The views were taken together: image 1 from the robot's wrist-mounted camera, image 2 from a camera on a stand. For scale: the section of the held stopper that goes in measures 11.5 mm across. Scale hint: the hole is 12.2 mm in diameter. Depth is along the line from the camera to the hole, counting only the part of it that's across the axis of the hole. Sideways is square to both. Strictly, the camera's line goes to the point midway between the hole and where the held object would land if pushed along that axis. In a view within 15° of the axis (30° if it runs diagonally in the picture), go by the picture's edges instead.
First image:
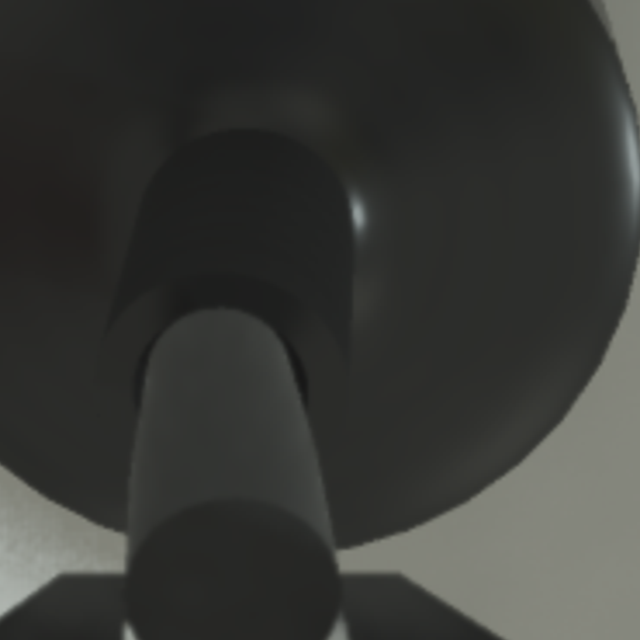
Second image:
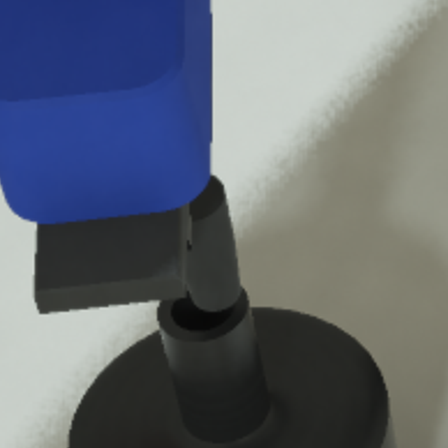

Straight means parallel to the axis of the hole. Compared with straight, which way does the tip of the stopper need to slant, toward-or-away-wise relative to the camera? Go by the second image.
Toward the camera

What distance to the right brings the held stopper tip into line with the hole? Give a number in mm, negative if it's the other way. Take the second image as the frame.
-3.2

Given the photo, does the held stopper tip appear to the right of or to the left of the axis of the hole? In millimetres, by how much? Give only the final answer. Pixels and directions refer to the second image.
Right, 3.2 mm

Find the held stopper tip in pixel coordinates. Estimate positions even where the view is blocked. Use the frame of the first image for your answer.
(218, 374)

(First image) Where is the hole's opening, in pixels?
(220, 392)

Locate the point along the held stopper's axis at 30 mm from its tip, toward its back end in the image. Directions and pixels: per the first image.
(232, 594)

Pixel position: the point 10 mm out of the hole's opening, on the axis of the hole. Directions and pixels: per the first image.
(210, 455)

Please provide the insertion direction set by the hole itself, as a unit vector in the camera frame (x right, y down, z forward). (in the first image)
[0.09, -0.42, 0.90]

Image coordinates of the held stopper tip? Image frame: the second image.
(216, 291)

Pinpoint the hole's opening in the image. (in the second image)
(202, 308)

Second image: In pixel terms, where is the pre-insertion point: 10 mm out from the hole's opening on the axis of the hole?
(194, 274)

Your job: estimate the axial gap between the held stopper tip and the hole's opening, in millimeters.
4.3 mm

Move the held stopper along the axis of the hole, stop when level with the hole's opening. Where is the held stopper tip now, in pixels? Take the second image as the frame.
(219, 306)

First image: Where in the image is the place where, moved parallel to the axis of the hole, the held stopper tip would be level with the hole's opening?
(222, 349)

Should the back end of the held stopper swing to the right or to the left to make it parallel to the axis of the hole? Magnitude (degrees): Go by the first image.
Left, 5°

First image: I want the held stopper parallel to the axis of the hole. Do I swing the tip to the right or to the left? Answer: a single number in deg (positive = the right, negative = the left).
5
